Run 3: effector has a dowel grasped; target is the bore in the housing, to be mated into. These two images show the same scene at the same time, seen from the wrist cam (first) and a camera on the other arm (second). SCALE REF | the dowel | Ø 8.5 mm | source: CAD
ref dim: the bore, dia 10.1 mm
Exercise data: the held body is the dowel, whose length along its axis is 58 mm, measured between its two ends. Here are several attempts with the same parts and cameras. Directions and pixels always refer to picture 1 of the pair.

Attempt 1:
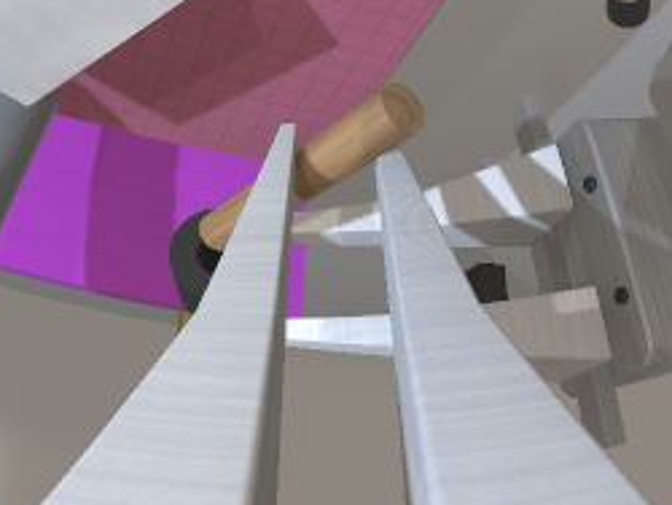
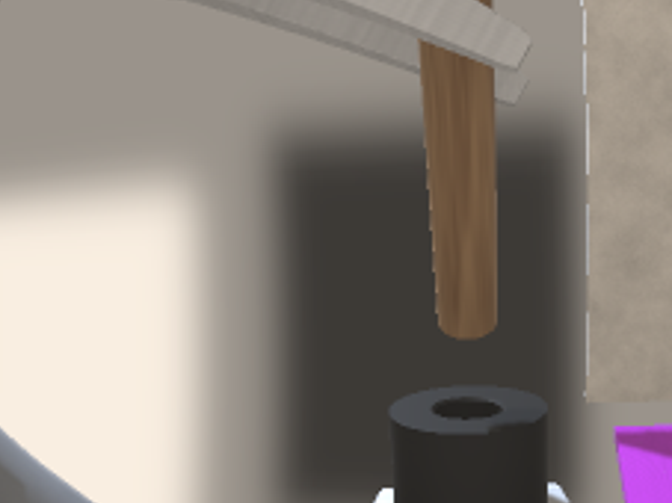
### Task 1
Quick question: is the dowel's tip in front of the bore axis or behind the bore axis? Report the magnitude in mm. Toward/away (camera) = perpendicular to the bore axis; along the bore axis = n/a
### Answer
0 mm
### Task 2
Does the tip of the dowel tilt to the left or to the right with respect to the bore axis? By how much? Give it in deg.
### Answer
left, 30°

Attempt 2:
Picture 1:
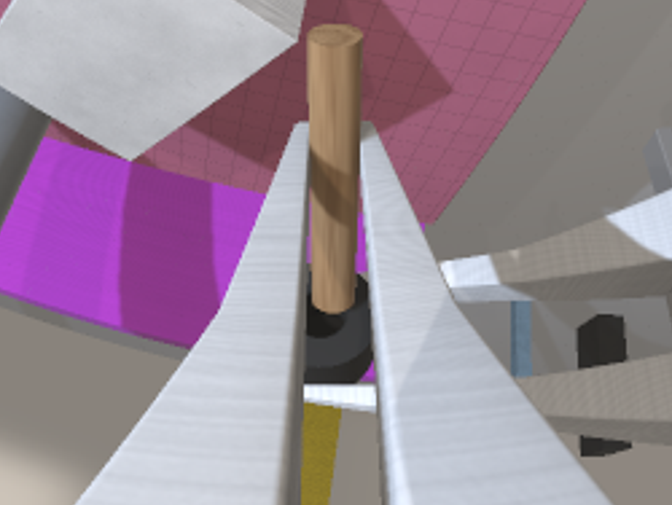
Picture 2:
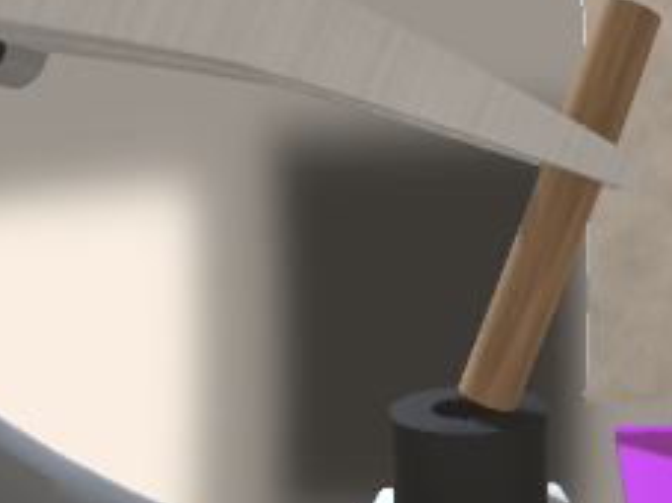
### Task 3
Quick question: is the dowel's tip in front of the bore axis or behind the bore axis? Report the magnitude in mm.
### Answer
behind, 2 mm
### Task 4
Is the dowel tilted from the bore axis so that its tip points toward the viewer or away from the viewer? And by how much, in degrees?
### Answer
toward, 22°
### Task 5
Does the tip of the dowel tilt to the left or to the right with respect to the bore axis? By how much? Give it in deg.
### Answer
left, 3°
